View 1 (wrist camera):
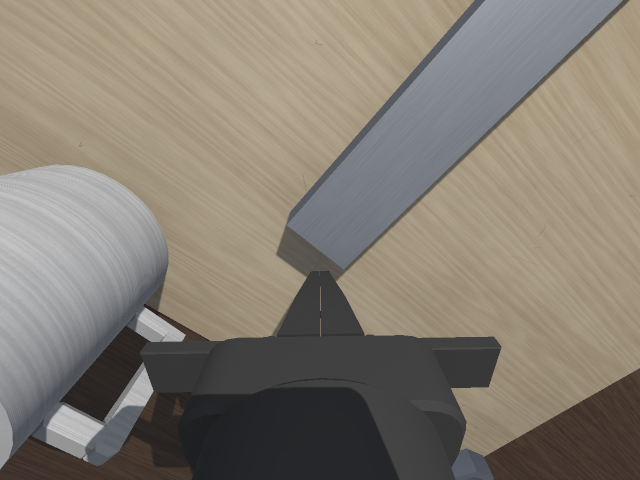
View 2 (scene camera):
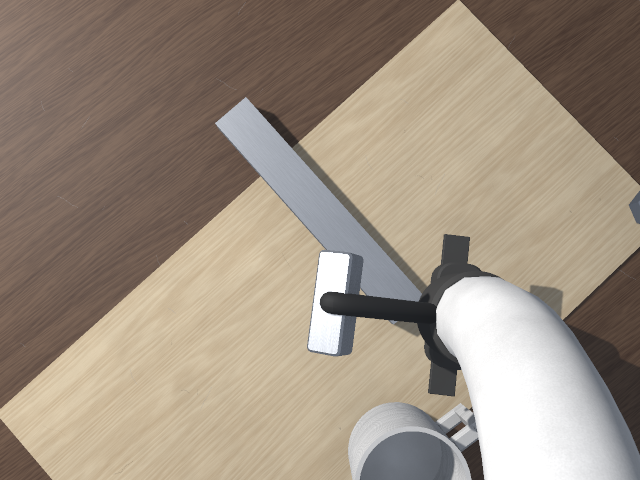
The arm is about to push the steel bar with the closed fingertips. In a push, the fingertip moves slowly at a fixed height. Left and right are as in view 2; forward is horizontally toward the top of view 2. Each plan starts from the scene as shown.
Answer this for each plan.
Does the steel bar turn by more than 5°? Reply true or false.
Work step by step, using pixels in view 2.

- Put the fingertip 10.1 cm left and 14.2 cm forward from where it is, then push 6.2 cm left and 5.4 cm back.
Center of mass: [318, 210]
Path: [322, 156] to [255, 215]
Looking along the push, its line passes 3.5 cm right of the center of mass.
Pushing on the right turns it counterclockwise.
Answer: true

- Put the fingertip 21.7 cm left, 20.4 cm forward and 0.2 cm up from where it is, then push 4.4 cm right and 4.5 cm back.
Center of mass: [318, 210]
Path: [198, 90] to [244, 137]
Looking along the push, its line passes 0.1 cm right of the center of mass.
That leaves almost no lever to turn it.
Answer: false

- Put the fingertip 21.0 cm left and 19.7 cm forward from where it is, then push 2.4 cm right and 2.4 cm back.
Center of mass: [318, 210]
Path: [205, 99] to [231, 123]
The line of the push goes through the center of mass.
That leaves almost no lever to turn it.
Answer: false
